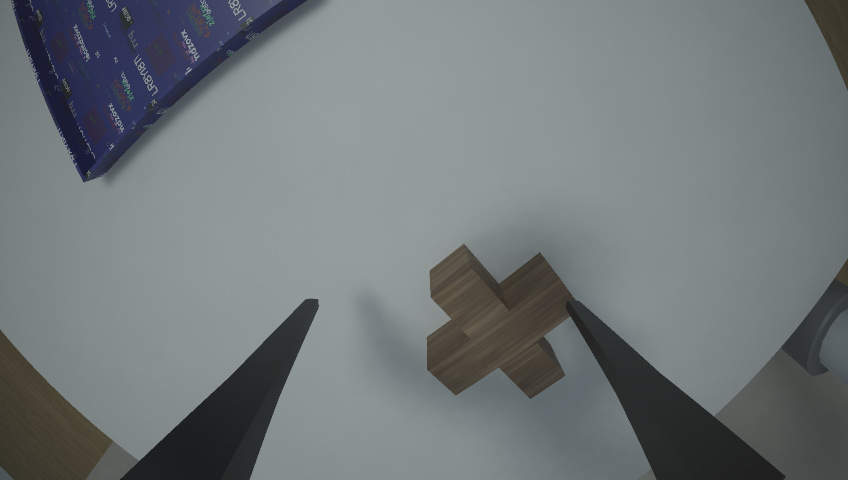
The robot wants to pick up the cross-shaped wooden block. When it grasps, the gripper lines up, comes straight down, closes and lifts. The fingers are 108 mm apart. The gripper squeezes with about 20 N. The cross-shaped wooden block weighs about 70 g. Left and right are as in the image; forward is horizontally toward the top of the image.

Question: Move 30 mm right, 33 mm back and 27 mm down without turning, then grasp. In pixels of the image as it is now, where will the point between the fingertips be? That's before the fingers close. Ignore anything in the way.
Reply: (498, 336)

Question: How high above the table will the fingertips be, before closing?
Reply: 28 mm

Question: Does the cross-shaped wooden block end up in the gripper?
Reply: Yes

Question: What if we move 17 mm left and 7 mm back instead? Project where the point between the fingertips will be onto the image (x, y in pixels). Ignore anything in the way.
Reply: (404, 319)

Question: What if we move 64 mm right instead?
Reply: (586, 301)

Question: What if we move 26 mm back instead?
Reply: (443, 354)

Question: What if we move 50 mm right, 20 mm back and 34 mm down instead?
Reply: (533, 306)

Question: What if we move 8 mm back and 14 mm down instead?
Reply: (442, 306)

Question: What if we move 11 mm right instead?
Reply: (471, 305)

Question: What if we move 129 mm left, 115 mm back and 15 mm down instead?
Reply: (237, 443)

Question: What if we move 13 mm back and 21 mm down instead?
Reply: (441, 307)
